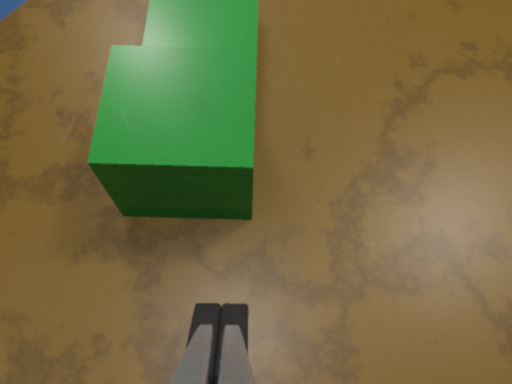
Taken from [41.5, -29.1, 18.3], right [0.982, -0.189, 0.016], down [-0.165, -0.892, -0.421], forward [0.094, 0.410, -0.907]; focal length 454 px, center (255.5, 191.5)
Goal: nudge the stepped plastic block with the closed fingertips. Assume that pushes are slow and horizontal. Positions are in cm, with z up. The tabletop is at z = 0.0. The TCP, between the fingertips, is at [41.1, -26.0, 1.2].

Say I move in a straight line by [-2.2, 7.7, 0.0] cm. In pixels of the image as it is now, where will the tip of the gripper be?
[143, 145]

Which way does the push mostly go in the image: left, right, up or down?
up

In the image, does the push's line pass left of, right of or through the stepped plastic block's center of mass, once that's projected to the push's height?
Left of it

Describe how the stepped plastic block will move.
It slides, and turns clockwise by about 15° (seen from above).

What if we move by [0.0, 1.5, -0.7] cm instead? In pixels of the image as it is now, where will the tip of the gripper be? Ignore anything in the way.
[216, 280]

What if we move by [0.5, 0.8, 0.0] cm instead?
[231, 288]
